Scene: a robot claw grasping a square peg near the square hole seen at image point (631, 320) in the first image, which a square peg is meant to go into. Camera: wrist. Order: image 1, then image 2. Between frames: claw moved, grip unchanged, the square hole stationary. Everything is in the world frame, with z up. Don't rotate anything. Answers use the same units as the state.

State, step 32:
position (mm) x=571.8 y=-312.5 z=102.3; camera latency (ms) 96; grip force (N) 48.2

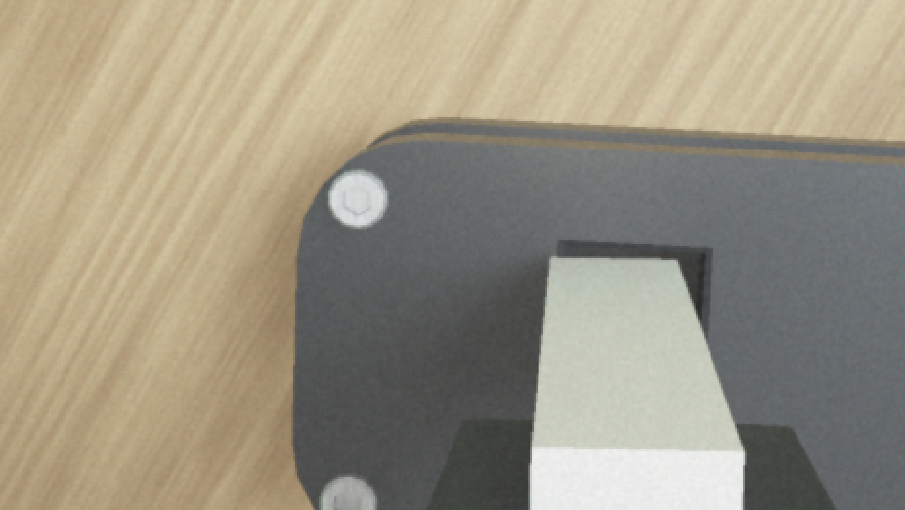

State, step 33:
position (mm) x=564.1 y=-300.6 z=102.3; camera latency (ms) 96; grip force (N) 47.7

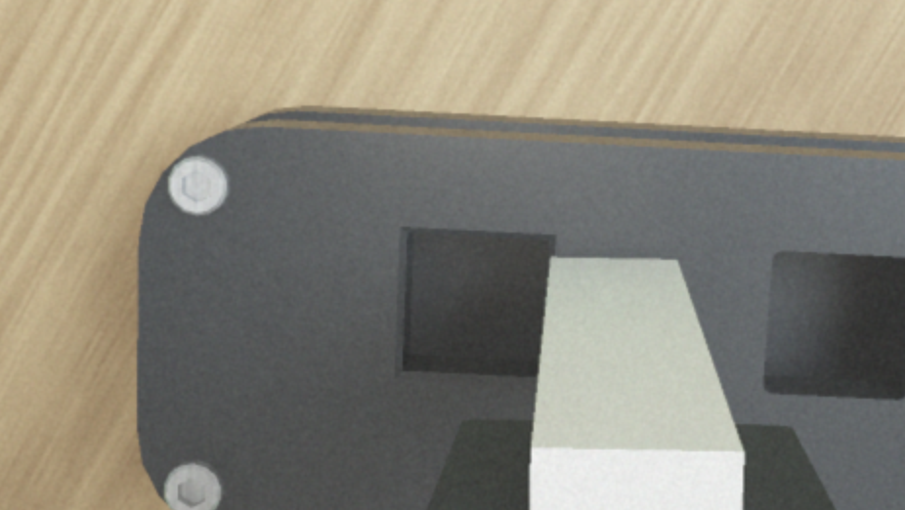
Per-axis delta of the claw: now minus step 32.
x=-7.7 y=11.9 z=0.0
